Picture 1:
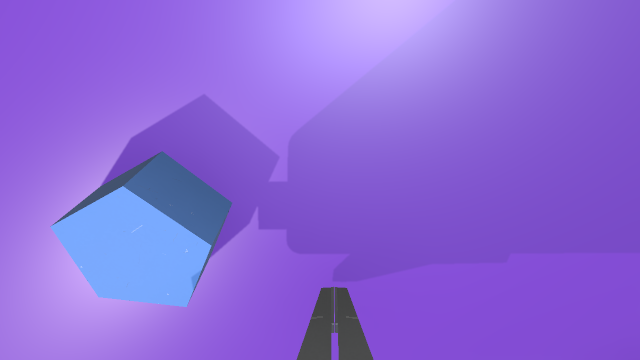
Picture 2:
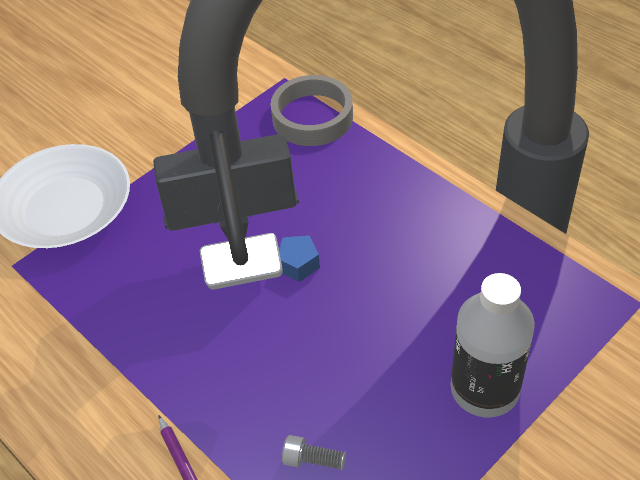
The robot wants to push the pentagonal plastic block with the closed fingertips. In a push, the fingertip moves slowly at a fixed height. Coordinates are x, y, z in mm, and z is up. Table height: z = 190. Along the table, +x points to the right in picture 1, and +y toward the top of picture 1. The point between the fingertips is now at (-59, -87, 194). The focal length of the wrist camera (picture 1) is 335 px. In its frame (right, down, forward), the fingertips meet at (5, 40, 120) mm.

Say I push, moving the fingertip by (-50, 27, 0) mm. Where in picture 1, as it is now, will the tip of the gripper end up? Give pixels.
(182, 226)

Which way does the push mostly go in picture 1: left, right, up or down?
left

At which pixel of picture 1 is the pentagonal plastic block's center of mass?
(153, 232)

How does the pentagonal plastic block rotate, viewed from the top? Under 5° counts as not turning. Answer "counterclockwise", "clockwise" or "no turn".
no turn
